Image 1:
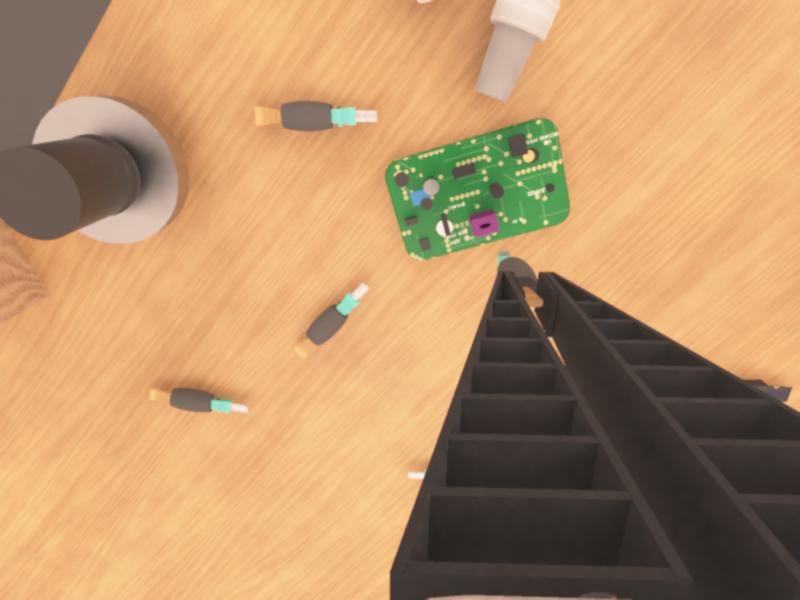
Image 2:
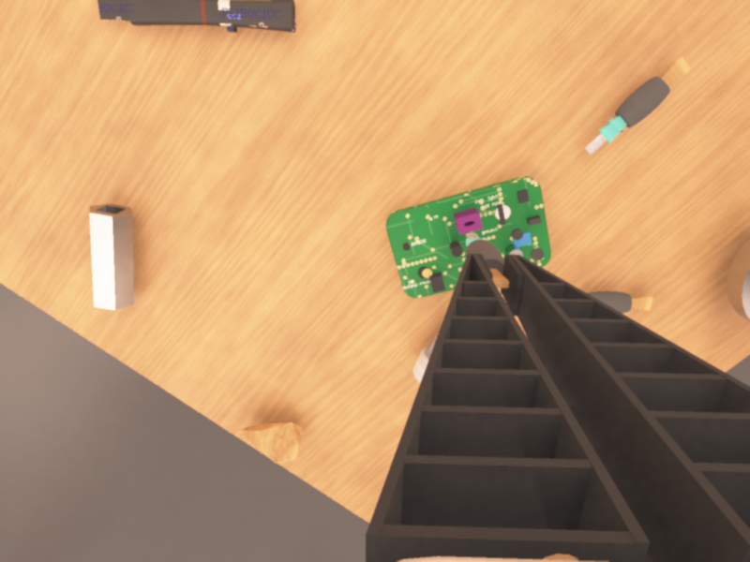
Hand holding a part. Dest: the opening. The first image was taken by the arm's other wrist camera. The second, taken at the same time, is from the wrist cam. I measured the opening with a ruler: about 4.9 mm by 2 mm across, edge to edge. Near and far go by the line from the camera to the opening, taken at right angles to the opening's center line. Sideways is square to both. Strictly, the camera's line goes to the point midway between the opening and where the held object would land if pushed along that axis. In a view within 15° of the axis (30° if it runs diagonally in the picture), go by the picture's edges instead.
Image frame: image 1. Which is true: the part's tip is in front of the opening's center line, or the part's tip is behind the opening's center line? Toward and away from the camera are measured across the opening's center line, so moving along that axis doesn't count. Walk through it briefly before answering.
Image 1: leading end at x=503, y=252, opening at x=485, y=226
Image 2: leading end at x=471, y=234, opening at x=469, y=223
Let g be the gap along the axis, d the offset away from image 1's camera, and s the offset to the right in image 1
s ≈ 1.6 mm
In image 1 it looks 12.0 mm out along the axis: 0.28 g + 0.96 d - 0.01 s = 12.0
In image 2 it looks 4.1 mm out along the axis: 0.32 g - 0.95 d - 0.04 s = 4.1
Solving: g = 26.9 mm, d = 4.7 mm
Answer: Behind
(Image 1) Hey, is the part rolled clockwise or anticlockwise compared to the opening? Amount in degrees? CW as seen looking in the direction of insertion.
Clockwise, 17°
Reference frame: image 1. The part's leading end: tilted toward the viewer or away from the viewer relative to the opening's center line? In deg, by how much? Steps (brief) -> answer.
If it were straight, the part would be seen about 20° from end-on
It's seen about 19° from end-on
Its rear end leans 20 - 19 = 1° toward the viewer, so its leading end points away from the viewer
Answer: Away, 1°
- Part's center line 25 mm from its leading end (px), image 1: x=514, y=274
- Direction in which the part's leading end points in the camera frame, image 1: [0.03, -0.37, 0.93]
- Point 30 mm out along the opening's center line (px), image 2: x=480, y=244
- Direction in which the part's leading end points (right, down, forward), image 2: [0.02, -0.39, 0.92]
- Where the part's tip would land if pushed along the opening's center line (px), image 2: x=462, y=216
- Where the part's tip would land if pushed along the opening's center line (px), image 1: x=493, y=233
